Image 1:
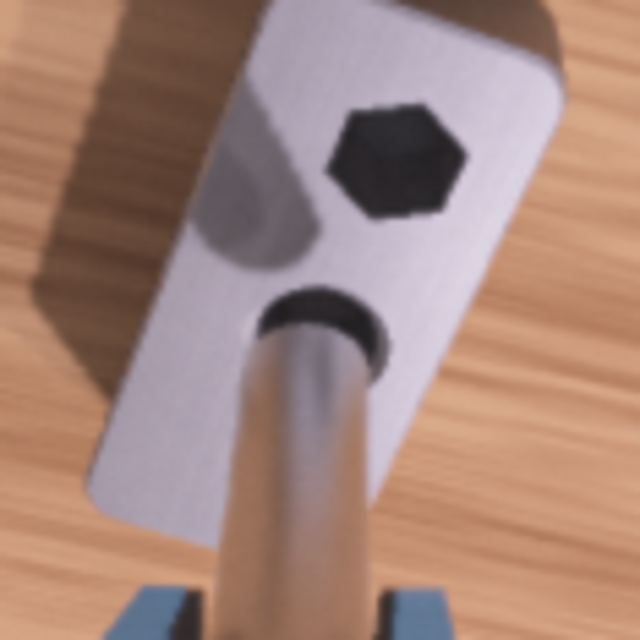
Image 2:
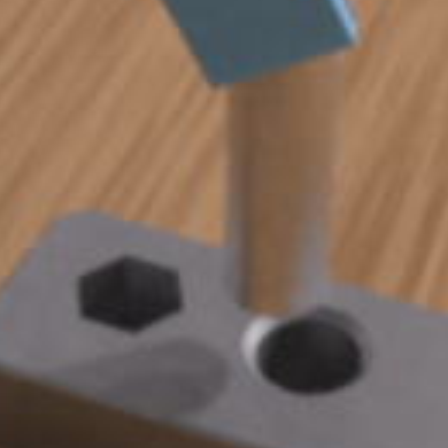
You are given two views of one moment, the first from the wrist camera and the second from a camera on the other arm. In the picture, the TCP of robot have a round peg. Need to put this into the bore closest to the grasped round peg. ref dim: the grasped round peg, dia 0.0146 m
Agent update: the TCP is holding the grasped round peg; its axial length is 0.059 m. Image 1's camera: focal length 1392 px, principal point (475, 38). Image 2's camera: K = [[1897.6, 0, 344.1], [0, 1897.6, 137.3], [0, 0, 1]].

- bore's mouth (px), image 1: (315, 346)
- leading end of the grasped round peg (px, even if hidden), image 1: (305, 372)
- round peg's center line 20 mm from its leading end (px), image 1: (298, 494)
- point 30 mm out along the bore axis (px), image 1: (286, 523)
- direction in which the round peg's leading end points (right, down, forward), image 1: [-0.08, -0.41, 0.91]
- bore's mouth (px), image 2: (308, 348)
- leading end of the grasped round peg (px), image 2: (276, 288)
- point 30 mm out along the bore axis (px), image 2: (316, 184)
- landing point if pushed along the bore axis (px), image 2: (274, 346)
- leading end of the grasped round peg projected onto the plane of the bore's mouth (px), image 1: (314, 314)
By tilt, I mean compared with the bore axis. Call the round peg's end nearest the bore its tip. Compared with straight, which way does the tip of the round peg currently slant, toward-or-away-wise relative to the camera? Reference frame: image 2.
Toward the camera
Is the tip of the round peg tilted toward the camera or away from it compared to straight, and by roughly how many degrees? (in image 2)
Toward the camera, 4°
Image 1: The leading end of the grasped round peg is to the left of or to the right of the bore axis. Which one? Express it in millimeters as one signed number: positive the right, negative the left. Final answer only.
-1
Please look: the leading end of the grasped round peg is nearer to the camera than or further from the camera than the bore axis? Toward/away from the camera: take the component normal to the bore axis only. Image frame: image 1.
nearer
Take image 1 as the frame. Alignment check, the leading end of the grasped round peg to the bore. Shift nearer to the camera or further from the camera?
further
